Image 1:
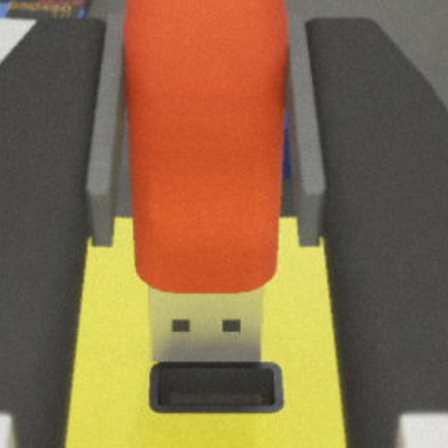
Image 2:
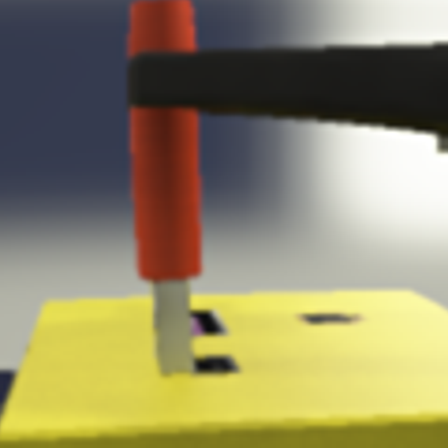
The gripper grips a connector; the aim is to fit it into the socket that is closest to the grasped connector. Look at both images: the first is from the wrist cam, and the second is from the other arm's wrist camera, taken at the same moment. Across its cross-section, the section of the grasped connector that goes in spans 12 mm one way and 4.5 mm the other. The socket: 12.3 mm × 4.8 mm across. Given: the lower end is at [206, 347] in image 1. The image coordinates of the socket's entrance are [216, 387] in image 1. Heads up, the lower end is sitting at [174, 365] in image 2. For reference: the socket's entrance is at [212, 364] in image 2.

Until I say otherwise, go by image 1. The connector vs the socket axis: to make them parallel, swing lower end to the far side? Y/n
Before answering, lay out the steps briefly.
Lower end at [206, 347]
30 mm back along its center line: [205, 126]
If it were straight, that would be at [206, 133]
The difference has a component of 8.0 px to the far side
At about 6.72 px/mm, that's 8.0 / 6.72 = 1.2 mm
Its tail end leans asin(1.2 / 30) = 2° that way, so its lower end points to the near side
Final answer: yes
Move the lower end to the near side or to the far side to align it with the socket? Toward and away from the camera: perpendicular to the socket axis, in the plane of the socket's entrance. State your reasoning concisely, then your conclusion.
Image 1: lower end at [206, 347], socket at [216, 387]
Image 2: lower end at [174, 365], socket at [212, 364]
Let g be the gap along the axis, d the offset away from image 1's camera, and s the offset to the right in image 1
s ≈ -1.1 mm
In image 1 it looks 4.1 mm out along the axis: 0.62 g + 0.79 d + 0.01 s = 4.1
In image 2 it looks 0.0 mm out along the axis: 0.98 g - 0.01 d + 0.18 s = 0.0
Solving: g = 0.3 mm, d = 5.0 mm
Final answer: near side
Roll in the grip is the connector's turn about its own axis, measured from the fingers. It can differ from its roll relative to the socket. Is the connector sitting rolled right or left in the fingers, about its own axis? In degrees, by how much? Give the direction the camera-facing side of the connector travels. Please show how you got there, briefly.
Across its lower end, its midline runs from [151, 347] to [261, 347]
Square in the fingers, that would run from [151, 347] to [261, 347]
So it's rolled about 0°
Final answer: 0 degrees
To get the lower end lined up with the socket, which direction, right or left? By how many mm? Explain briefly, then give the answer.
Lower end at [206, 347], socket at [216, 387]
Gap along the axis ≈ 0.3 mm
Pushed straight in, it lands at [206, 348]
Its miss has a component of 10.2 px left
Scale that way ≈ 9.31 px/mm
Offset = 10.2 / 9.31 = 1.1 mm
Final answer: 1.1 mm right
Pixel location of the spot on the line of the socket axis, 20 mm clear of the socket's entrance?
[217, 251]
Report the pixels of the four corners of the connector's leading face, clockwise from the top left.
[151, 331], [260, 331], [262, 363], [150, 363]
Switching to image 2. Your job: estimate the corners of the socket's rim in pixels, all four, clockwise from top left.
[191, 357], [225, 356], [234, 372], [197, 374]
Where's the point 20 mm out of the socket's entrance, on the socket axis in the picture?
[210, 213]
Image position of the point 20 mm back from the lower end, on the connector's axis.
[166, 213]
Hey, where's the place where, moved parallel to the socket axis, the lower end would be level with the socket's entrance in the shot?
[174, 367]
